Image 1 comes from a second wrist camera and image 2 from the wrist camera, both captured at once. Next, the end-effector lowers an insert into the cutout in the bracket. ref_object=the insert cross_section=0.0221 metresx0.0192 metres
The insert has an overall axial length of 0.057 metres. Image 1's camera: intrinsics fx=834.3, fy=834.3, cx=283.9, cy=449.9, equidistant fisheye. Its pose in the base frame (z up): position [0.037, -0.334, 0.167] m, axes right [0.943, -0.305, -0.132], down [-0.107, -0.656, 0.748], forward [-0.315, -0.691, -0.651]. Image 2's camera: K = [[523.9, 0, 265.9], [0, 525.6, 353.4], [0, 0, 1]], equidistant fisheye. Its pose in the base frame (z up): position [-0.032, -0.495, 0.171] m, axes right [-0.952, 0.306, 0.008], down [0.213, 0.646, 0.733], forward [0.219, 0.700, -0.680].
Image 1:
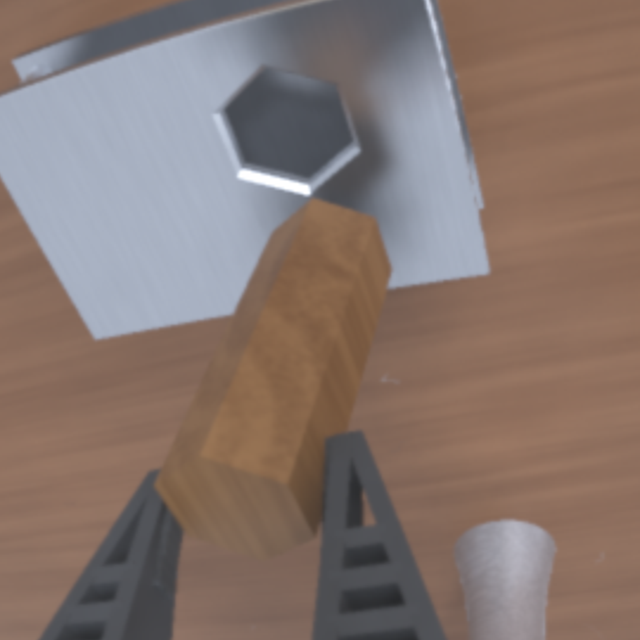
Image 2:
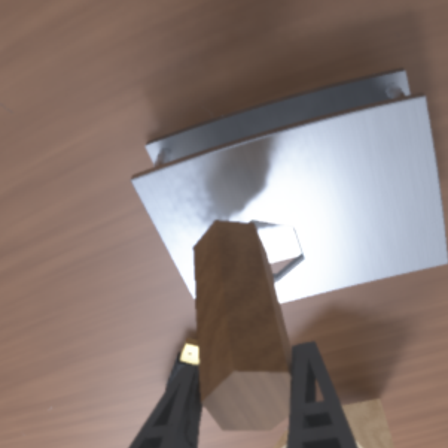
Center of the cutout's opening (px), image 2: (265, 252)
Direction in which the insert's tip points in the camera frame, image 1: [0.26, -0.75, 0.61]
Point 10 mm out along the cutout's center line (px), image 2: (265, 270)
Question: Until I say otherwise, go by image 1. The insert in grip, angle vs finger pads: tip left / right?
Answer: Right
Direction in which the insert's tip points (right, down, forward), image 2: [-0.14, -0.71, 0.69]
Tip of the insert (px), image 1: (332, 250)
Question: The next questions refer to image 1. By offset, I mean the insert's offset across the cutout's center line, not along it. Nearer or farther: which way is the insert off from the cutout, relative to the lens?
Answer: Farther
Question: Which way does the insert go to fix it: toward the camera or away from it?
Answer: Toward the camera, 12 mm.
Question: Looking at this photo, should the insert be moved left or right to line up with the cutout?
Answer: It should be moved left.
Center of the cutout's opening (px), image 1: (286, 131)
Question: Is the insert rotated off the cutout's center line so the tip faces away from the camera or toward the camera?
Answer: Toward
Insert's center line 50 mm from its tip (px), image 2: (249, 377)
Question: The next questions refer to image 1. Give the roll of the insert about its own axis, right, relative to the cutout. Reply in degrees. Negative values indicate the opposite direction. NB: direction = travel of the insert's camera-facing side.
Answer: -2
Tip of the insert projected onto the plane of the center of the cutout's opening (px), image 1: (340, 199)
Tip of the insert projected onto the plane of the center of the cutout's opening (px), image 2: (232, 217)
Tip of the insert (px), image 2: (230, 249)
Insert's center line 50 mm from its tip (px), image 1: (250, 468)
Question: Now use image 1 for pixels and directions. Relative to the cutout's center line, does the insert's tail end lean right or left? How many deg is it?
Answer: Left, 7°
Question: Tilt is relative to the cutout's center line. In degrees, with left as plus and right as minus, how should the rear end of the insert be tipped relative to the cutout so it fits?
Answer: -7°
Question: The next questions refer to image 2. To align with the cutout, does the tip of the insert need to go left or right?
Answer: Right
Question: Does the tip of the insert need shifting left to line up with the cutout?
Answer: No
